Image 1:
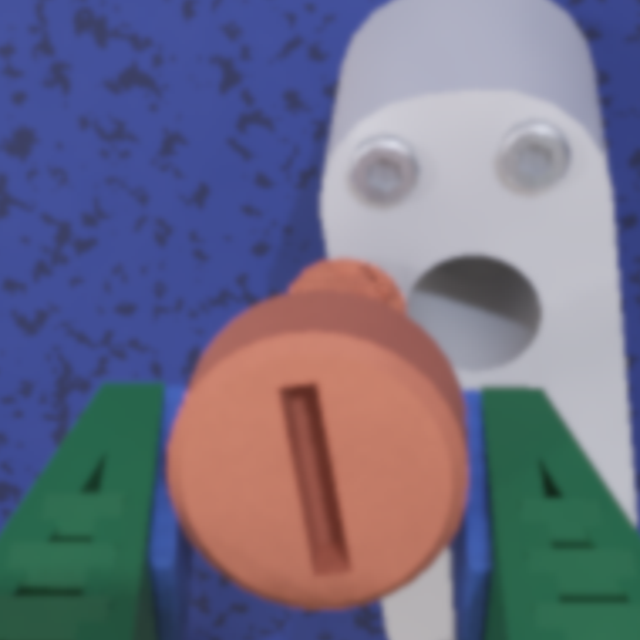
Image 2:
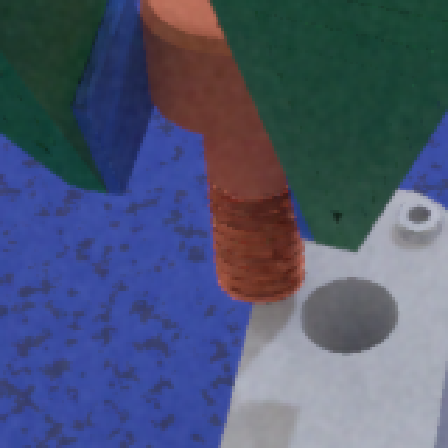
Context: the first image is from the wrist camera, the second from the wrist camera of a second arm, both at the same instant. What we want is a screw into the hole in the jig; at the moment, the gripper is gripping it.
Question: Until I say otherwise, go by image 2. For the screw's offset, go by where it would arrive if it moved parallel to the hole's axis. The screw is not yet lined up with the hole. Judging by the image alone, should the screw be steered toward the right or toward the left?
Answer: Toward the right
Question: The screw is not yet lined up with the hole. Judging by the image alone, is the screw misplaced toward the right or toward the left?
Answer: Toward the left
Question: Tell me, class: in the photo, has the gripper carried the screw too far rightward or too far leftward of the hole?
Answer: It has carried it too far leftward.
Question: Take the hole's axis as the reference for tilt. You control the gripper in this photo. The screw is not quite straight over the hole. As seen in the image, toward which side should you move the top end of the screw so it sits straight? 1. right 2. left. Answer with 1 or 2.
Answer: 2
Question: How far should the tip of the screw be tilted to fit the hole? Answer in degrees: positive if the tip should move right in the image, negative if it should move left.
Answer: +5°
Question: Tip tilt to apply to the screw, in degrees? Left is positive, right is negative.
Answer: -5°
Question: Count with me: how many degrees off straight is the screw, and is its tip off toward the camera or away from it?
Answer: 10 degrees, toward the camera.
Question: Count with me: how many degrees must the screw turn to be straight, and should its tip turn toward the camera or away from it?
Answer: 10 degrees, away from the camera.
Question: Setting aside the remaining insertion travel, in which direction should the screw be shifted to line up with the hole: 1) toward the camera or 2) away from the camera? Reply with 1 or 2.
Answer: 1
